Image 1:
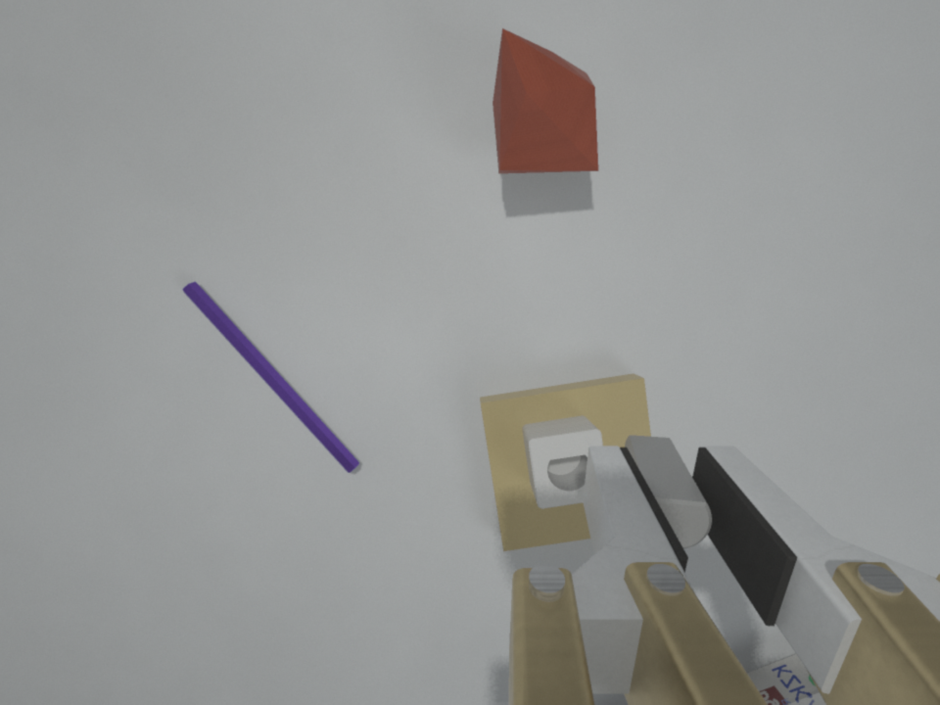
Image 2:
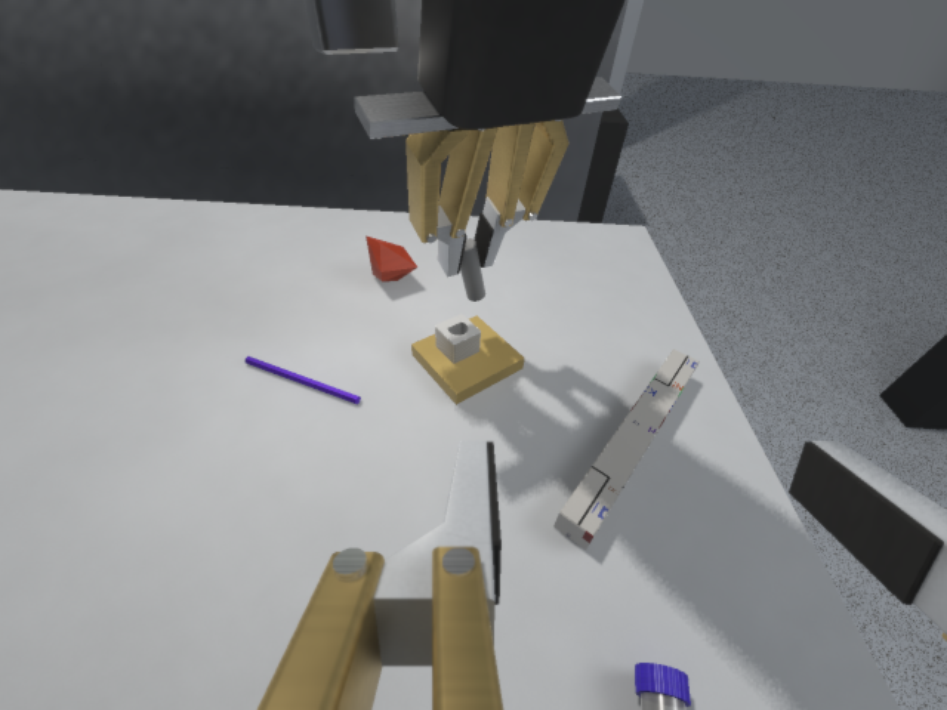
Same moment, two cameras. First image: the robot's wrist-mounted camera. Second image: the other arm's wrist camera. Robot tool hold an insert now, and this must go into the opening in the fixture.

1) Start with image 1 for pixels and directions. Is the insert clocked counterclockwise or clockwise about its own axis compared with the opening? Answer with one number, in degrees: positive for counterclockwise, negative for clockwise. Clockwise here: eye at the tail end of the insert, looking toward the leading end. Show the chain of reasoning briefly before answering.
Across its leading end, its midline runs from [626, 446] to [670, 450]
Matched to the opening, that would run from [626, 449] to [670, 446]
So it's rolled about 9° clockwise
Answer: -9

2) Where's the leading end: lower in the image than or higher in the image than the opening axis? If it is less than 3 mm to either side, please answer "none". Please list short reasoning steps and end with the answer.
Leading end at [648, 448], opening at [569, 469]
Gap along the axis ≈ 12.4 mm
Pushed straight in, it lands at [631, 434]
Its miss has a component of 35.2 px up in the image
Scale that way ≈ 3.43 px/mm
Offset = 35.2 / 3.43 = 10.3 mm
Answer: Higher

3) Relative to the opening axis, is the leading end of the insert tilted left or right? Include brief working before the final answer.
Leading end at [648, 448]
30 mm back along its center line: [667, 497]
If it were straight, that would be at [707, 497]
The difference has a component of 38.1 px left
At about 5.19 px/mm, that's 38.1 / 5.19 = 7.3 mm
Its tail end leans asin(7.3 / 30) = 14° that way, so its leading end points right
Answer: Right

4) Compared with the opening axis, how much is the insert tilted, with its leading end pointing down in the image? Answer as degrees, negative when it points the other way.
-1

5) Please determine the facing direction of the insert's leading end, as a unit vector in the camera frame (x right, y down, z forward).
[0.25, -0.12, 0.96]

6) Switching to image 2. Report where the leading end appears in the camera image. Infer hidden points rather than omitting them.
[476, 295]

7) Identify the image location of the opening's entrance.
[458, 328]

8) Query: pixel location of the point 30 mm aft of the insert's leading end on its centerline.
[467, 256]

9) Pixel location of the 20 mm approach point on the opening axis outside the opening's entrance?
[458, 301]

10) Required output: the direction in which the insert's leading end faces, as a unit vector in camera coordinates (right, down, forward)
[0.16, 0.61, 0.78]

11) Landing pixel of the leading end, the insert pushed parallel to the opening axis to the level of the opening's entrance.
[475, 311]

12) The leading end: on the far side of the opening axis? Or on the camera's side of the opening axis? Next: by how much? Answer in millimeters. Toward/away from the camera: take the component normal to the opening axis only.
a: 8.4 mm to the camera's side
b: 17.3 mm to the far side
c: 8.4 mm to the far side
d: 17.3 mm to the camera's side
b

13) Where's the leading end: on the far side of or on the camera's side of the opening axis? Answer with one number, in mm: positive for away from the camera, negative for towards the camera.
17.3
